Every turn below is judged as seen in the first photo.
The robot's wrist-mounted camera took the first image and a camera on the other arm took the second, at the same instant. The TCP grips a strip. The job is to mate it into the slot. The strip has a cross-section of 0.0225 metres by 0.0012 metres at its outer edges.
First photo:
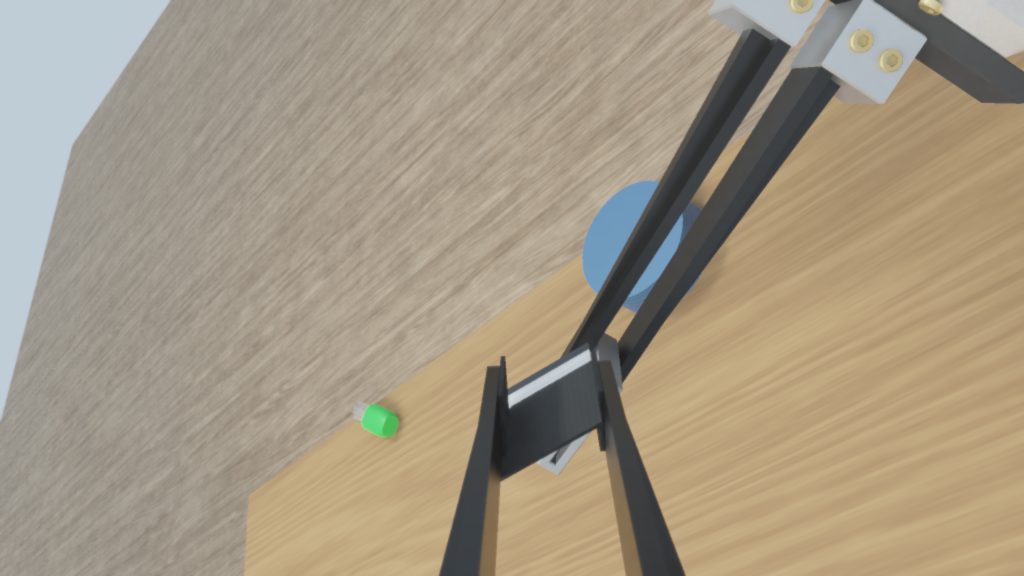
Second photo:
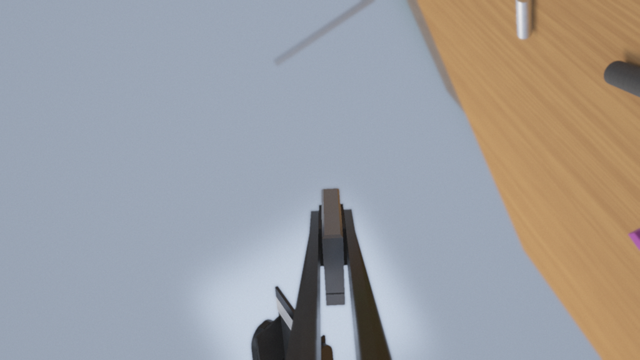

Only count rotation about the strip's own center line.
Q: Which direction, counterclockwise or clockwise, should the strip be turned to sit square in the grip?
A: clockwise
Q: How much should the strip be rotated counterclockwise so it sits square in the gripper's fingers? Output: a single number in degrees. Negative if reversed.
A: -29
